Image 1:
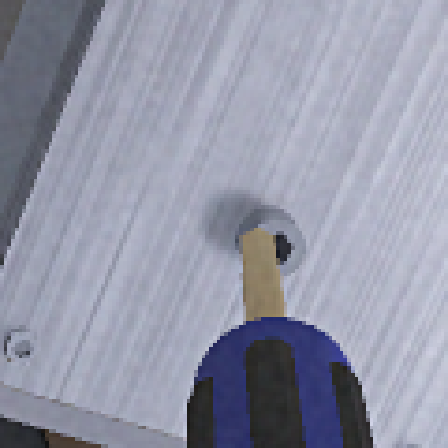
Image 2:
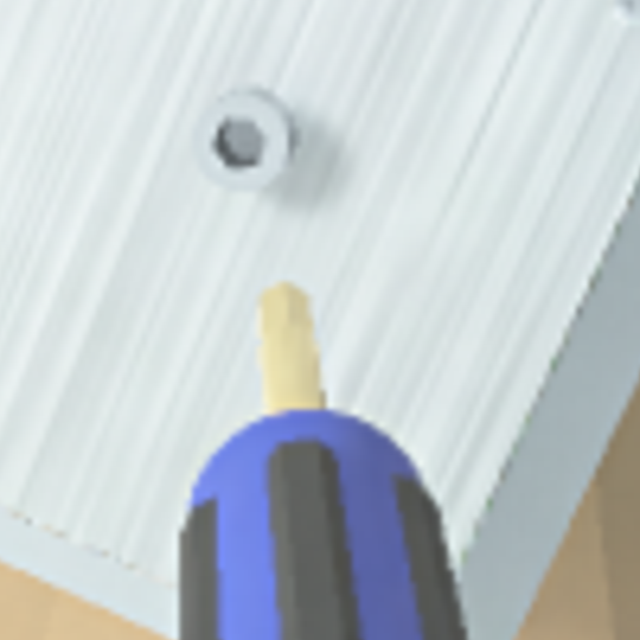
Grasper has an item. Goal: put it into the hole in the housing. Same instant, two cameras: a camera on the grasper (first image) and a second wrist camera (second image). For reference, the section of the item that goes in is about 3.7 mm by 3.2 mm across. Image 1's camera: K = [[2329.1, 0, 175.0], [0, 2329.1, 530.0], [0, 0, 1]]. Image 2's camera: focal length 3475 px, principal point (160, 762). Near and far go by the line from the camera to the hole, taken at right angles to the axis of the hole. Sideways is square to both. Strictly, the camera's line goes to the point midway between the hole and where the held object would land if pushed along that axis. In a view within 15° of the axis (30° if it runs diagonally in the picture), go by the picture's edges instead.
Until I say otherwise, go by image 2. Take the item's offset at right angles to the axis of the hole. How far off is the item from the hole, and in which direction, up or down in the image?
8 mm down
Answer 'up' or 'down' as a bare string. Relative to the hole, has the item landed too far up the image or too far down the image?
down
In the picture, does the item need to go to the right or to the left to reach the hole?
It needs to go to the left.
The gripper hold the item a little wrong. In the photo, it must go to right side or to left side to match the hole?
Left side
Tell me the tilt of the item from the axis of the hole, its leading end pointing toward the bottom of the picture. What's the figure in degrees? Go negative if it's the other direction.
-5
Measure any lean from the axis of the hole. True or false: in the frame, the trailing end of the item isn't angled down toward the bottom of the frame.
False
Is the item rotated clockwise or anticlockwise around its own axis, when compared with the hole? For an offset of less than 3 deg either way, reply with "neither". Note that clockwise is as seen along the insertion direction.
Anticlockwise
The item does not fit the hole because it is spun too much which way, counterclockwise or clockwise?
counterclockwise
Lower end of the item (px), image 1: (257, 244)
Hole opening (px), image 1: (275, 250)
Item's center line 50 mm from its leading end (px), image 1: (278, 432)
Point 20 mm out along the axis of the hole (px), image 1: (321, 324)
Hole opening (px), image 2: (239, 143)
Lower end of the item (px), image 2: (283, 306)
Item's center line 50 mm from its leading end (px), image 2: (315, 580)
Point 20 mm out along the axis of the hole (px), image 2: (186, 191)
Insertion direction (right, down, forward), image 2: [0.19, -0.32, 0.93]
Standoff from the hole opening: 17 mm
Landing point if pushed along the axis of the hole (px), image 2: (323, 258)
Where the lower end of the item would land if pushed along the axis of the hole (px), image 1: (220, 183)
